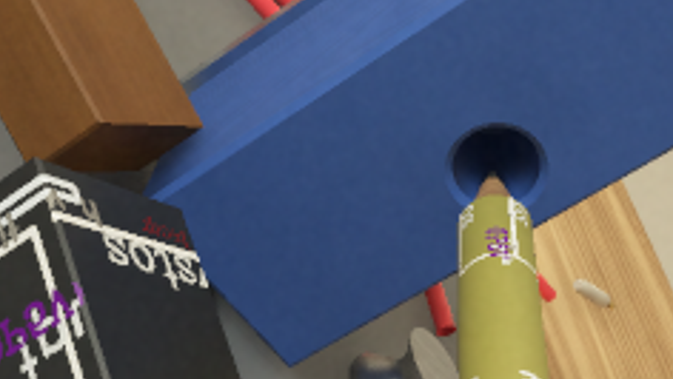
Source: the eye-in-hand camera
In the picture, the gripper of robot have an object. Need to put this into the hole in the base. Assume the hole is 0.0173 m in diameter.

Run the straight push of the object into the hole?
Yes. It's lined up and straight, so push it straight in.
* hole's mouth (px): (496, 170)
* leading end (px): (491, 174)
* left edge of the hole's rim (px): (452, 173)
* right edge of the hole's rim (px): (540, 168)
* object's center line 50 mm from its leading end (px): (500, 320)
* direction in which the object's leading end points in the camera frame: [0.00, -0.58, 0.81]
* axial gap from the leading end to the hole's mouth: 0 mm
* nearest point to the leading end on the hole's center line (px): (496, 171)
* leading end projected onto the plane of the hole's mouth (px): (491, 174)
